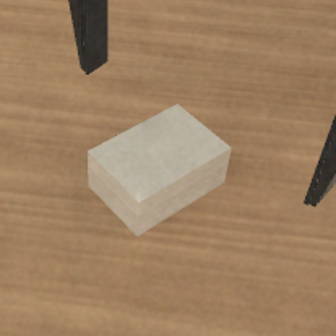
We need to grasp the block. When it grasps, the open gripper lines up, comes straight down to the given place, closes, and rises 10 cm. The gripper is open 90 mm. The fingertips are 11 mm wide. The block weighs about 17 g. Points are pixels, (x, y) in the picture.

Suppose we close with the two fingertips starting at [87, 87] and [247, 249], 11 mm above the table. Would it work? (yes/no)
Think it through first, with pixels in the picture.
Way in: clear.
The fingers overlap it by 6 mm from their tips.
Width at the pads: 27 mm
Once gripped, the pads press on it head-on.
Weight: about 17 g
Center of mass: [158, 167], 1 mm horizontally from the middle of where it's gripped
The pads can hold that.
Answer: yes
